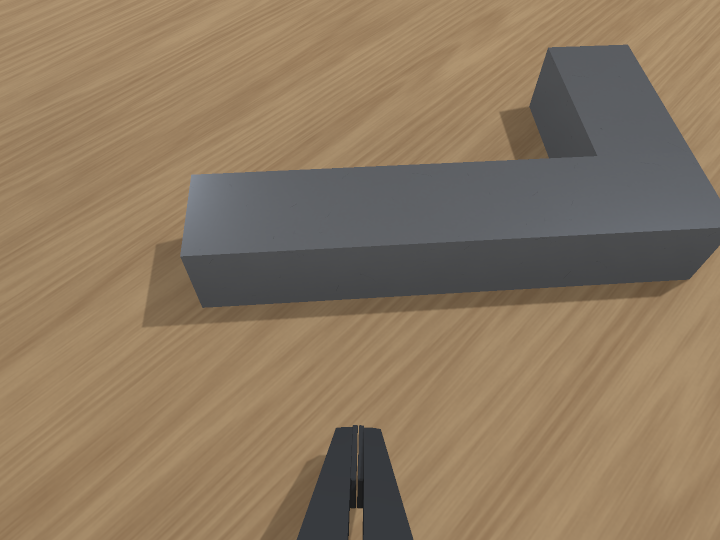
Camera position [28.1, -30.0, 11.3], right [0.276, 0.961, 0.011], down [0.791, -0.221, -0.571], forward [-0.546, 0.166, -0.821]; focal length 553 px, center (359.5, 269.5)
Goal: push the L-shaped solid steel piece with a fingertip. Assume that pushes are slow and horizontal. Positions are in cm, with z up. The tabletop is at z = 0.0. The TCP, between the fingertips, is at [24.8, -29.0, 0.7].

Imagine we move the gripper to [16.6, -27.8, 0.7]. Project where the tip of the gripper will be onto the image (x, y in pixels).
[316, 143]

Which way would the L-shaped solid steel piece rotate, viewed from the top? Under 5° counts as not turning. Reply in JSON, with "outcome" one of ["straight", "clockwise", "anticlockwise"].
{"outcome": "clockwise"}

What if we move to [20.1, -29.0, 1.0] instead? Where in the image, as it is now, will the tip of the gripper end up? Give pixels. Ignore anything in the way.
[303, 244]
